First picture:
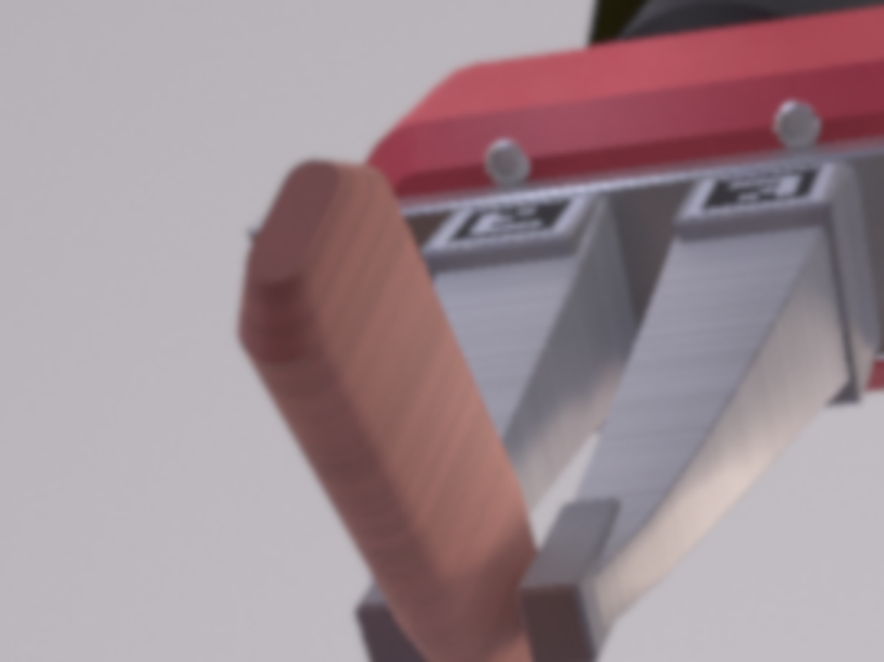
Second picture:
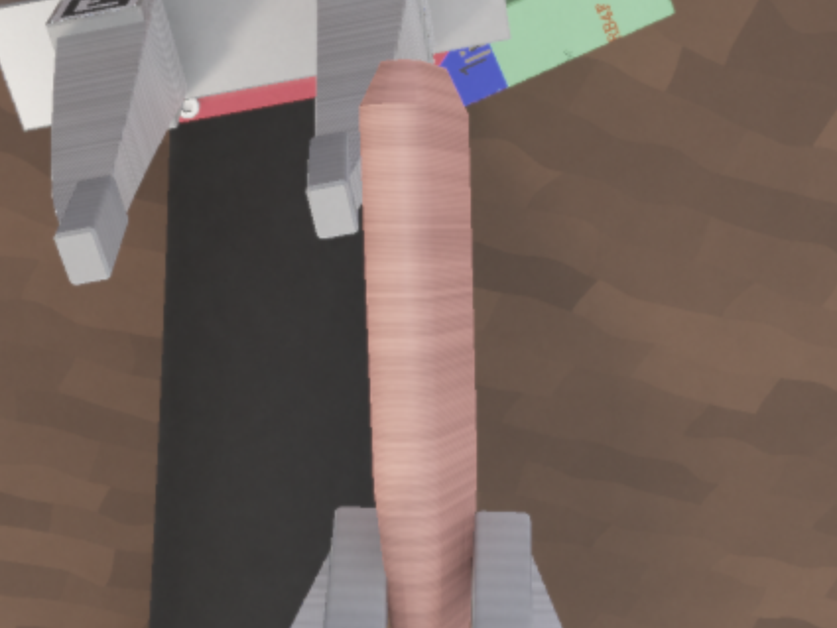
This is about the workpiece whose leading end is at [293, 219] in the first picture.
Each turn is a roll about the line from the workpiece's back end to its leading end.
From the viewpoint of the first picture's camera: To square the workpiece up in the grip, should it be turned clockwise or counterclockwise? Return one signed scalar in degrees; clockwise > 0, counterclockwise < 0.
-19

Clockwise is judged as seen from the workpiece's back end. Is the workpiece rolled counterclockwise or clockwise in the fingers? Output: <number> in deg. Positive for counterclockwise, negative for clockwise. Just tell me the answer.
19
